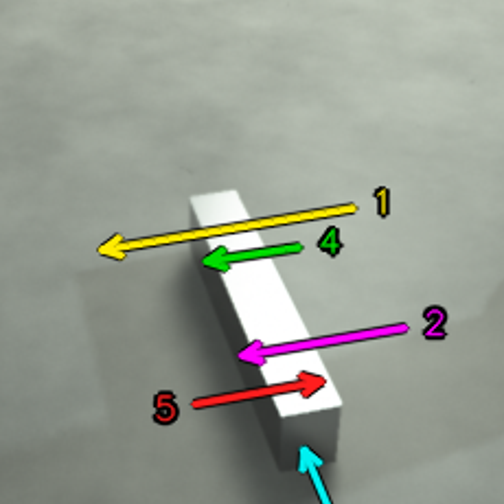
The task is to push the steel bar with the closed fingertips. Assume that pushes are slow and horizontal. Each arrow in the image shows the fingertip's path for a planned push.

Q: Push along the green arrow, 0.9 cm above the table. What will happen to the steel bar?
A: It slides, and turns counterclockwise by about 20° (seen from above).
